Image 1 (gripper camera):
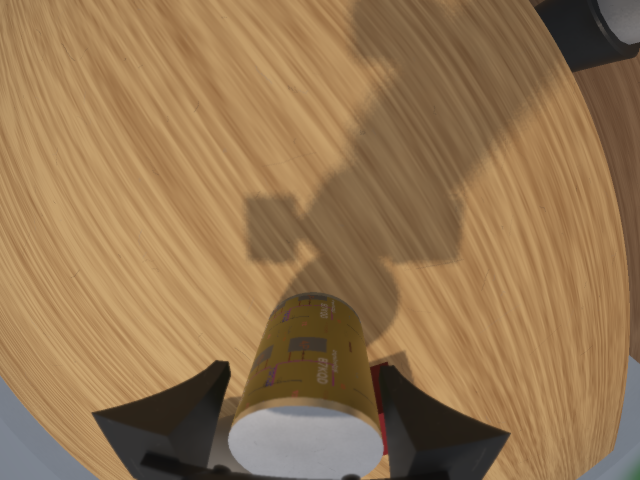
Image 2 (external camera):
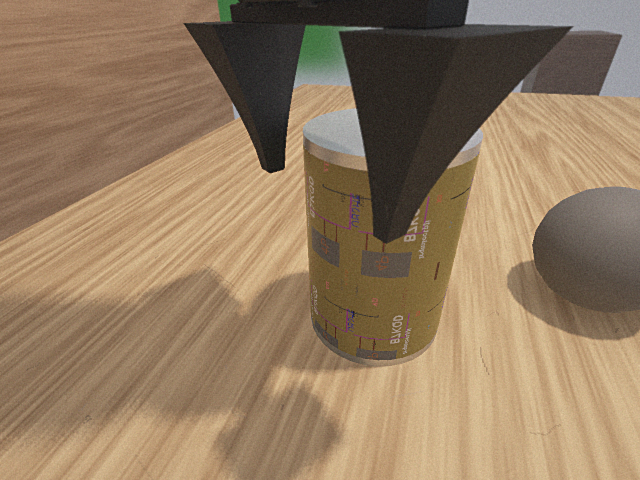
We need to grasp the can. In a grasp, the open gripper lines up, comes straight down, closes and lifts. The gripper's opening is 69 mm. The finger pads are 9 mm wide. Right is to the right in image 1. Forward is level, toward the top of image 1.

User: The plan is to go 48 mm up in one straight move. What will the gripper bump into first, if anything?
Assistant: Nothing
